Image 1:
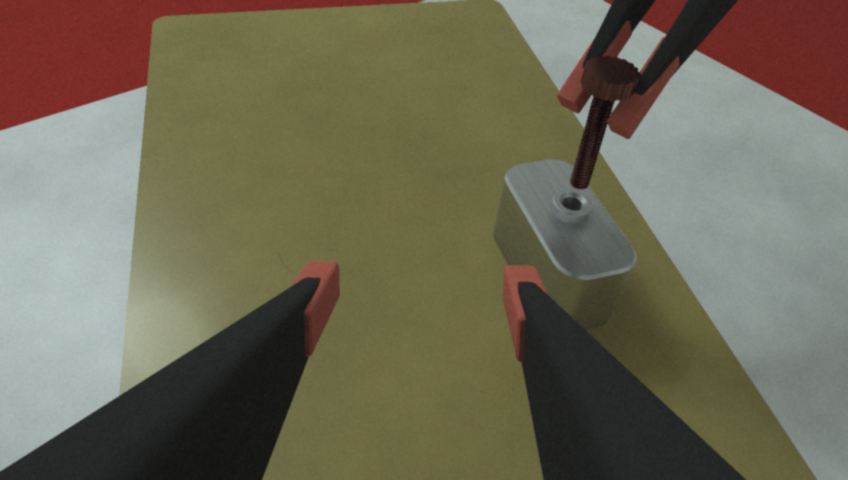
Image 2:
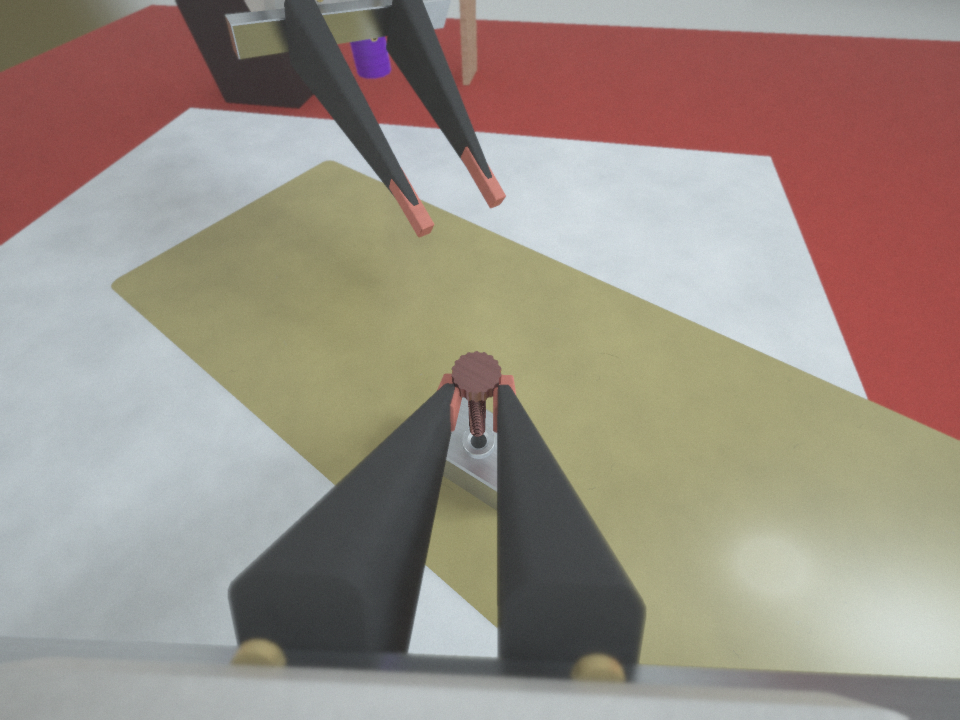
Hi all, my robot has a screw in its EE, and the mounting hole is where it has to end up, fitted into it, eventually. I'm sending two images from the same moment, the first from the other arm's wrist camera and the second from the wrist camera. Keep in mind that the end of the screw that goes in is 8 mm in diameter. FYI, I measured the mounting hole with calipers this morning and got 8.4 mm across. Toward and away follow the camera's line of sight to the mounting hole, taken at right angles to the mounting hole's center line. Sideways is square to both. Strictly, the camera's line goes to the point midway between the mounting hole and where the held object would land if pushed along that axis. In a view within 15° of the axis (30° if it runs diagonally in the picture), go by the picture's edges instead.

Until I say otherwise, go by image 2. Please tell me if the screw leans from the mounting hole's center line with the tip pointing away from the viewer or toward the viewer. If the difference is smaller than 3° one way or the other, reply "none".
none
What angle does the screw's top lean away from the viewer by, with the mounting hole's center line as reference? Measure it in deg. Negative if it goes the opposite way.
0
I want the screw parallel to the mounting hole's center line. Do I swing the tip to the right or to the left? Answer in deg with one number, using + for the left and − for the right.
-1
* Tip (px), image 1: (579, 183)
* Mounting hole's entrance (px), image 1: (573, 201)
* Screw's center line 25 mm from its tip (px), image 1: (593, 133)
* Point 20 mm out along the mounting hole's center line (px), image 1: (584, 164)
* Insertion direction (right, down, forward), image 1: [-0.06, 0.69, 0.72]
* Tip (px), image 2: (477, 429)
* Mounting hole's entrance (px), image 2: (478, 439)
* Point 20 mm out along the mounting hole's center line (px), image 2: (477, 422)
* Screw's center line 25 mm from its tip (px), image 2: (477, 405)
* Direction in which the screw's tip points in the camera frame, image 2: [0.00, 0.57, 0.82]
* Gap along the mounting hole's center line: 10.4 mm
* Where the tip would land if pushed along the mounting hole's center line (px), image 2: (477, 438)
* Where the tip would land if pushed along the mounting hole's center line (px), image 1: (573, 202)
